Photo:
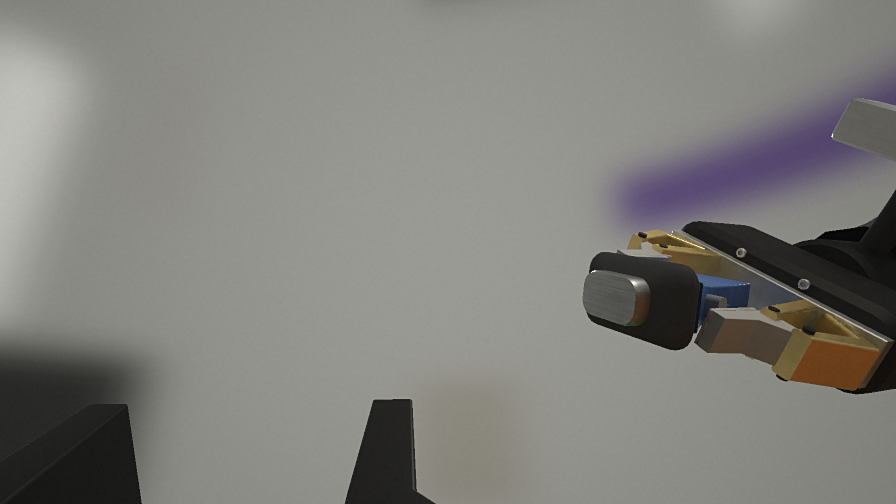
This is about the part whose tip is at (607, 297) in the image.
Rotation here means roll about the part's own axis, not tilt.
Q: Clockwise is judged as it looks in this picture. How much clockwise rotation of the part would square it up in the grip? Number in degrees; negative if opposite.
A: 19
